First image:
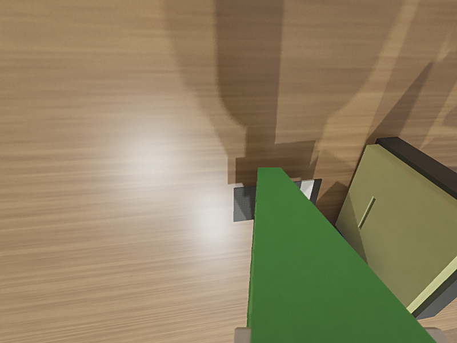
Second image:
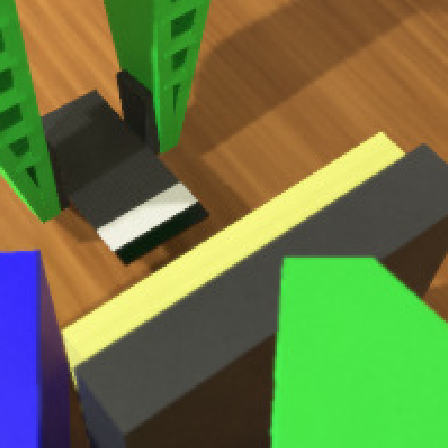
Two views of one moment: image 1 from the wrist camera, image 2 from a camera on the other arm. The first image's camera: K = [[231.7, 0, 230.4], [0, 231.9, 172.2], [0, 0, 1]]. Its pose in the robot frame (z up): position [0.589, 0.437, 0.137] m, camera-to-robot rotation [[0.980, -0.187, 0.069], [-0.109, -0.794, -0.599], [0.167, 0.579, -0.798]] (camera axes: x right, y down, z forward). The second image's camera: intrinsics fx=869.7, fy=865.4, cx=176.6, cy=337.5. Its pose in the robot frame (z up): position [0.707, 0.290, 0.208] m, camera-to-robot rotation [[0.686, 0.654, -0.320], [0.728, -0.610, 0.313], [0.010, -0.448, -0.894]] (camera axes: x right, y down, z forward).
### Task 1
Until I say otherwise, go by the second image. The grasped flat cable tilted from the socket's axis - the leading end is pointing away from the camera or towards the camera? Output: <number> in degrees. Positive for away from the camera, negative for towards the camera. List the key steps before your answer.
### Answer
Leading end at (168, 240)
30 mm back along its center line: (84, 144)
If it were straight, that would be at (84, 144)
The difference has a component of 0.0 px away from the camera
At about 2.71 px/mm, that's 0.0 / 2.71 = 0.0 mm
Its back end leans asin(0.0 / 30) = 0° that way
Answer: 0
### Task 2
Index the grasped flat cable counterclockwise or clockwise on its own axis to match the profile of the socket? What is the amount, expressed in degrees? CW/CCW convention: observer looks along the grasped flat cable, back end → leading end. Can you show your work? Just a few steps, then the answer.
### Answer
Across its leading end, its midline runs from (125, 265) to (209, 215)
Matched to the socket, that would run from (125, 266) to (209, 214)
So it's rolled about 2° counterclockwise
Answer: 2° clockwise
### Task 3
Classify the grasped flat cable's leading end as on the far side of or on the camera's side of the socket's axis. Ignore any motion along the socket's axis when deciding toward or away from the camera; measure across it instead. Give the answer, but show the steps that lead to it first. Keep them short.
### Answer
The second image: leading end at (168, 240), socket at (208, 347)
The first image: leading end at (317, 196), socket at (366, 213)
Let g be the gap along the axis, d the offset away from the second image's camera, and s the offset to the right in the second image
s ≈ 7.5 mm
In the second image it looks 21.9 mm out along the axis: 0.95 g - 0.32 d + 0.01 s = 21.9
In the first image it looks -11.4 mm across the axis (down is positive): -0.94 d - 0.34 s = -11.4
Solving: g = 26.1 mm, d = 9.4 mm
Answer: far side
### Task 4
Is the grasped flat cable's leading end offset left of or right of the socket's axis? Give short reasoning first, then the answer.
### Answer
Leading end at (168, 240), socket at (208, 347)
Gap along the axis ≈ 26.3 mm
Pushed straight in, it lands at (250, 333)
Its miss has a component of 40.6 px right
Scale that way ≈ 5.4 px/mm
Offset = 40.6 / 5.4 = 7.5 mm
Answer: right
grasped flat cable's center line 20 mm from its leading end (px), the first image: (278, 200)
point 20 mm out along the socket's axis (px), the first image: (330, 218)
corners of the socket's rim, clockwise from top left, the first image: (372, 196), (375, 199), (360, 229), (358, 227)
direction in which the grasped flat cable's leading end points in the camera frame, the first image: [0.99, -0.09, 0.14]
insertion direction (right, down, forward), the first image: [0.99, -0.09, 0.14]
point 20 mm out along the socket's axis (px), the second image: (144, 271)
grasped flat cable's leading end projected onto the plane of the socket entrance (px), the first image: (365, 190)
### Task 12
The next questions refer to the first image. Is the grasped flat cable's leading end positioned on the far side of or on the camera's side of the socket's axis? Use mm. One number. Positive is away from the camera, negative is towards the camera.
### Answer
-3.3
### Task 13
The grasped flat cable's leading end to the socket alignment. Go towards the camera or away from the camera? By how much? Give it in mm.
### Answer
3.3 mm away
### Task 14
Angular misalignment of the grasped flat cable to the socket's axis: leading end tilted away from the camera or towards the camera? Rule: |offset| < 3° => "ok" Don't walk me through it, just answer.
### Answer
ok
